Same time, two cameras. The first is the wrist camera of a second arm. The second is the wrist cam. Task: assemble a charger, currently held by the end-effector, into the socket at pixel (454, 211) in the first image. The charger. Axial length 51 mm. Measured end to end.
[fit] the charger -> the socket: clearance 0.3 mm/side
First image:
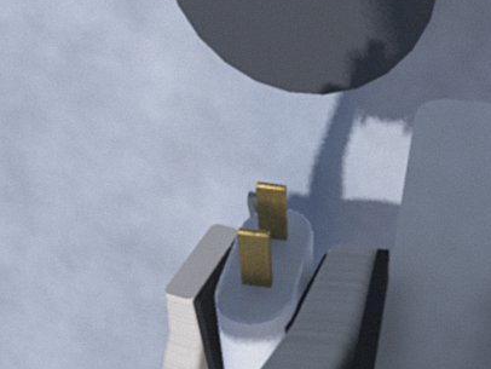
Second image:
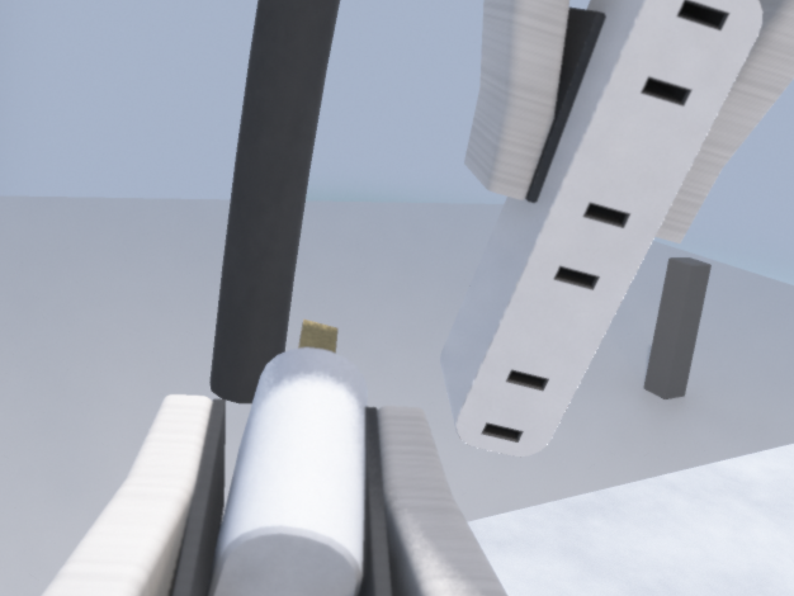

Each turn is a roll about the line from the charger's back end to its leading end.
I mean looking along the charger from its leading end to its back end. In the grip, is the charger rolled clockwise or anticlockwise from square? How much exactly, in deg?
12 degrees anticlockwise
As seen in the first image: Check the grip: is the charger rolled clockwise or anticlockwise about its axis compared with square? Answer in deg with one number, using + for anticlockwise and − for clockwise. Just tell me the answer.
12
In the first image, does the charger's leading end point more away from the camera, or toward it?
toward
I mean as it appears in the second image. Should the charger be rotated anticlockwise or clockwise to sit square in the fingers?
anticlockwise
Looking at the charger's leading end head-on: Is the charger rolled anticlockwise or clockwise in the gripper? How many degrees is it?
12 degrees anticlockwise
